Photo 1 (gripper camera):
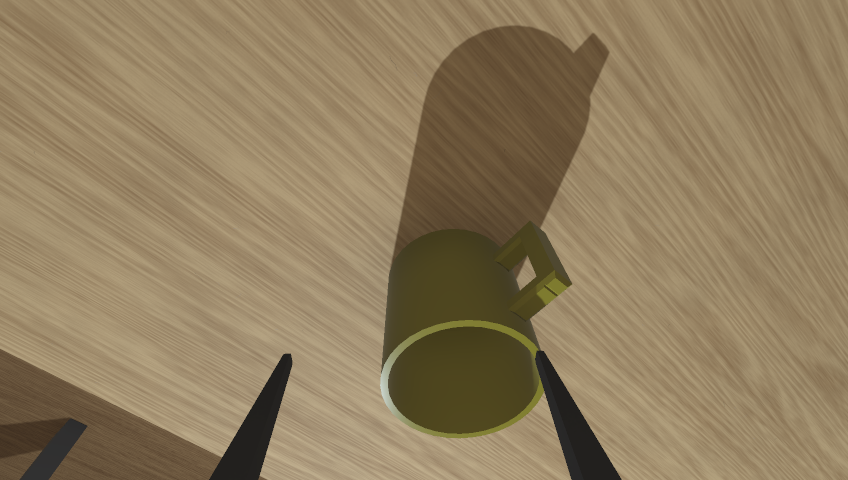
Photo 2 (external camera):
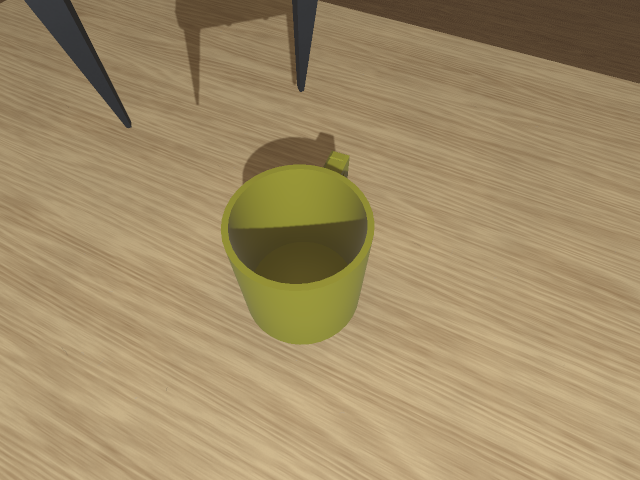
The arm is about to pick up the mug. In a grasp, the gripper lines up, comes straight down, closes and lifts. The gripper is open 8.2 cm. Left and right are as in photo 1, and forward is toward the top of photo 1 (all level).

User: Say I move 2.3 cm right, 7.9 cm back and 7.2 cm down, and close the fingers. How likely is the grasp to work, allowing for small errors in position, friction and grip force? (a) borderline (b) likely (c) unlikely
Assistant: a

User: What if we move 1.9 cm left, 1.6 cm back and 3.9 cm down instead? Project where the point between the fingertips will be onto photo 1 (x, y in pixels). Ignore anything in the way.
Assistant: [369, 318]

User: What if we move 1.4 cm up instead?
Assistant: [414, 389]

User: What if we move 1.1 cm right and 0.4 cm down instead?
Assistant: [446, 347]
